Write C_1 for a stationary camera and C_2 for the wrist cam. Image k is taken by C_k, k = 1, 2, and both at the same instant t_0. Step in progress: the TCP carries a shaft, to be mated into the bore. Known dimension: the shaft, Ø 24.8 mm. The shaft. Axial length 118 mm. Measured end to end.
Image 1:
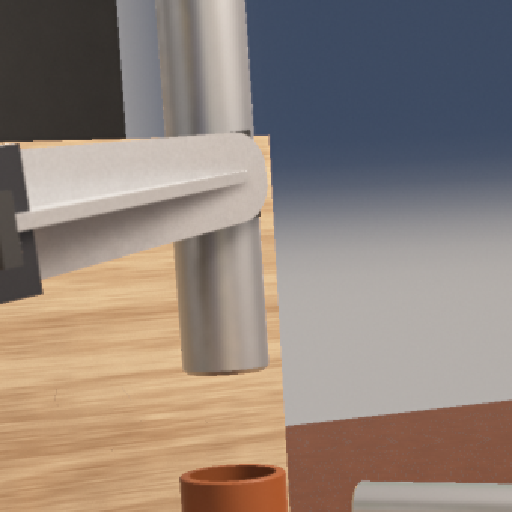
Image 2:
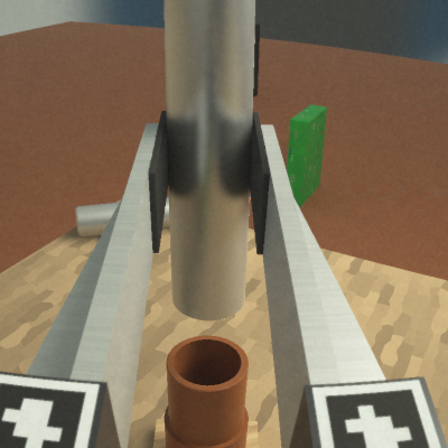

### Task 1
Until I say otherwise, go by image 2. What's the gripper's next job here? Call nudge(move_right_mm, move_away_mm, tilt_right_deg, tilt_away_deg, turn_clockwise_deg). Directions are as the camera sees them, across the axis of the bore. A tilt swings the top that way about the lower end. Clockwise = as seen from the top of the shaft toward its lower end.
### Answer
nudge(0.0, 0.0, 1, 0, 0)
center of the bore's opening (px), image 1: (232, 473)
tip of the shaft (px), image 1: (226, 371)
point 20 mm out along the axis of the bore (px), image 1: (228, 405)
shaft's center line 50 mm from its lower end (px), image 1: (213, 195)
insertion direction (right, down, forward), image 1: [0.05, 0.99, 0.14]
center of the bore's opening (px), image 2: (207, 361)
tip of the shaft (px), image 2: (208, 300)
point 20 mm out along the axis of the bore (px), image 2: (208, 321)
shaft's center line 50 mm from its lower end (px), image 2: (209, 167)
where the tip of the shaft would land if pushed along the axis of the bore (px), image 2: (207, 361)
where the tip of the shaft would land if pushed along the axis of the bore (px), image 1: (232, 473)
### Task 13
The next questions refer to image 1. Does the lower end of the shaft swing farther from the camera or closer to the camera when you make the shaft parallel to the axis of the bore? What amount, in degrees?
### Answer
0 deg
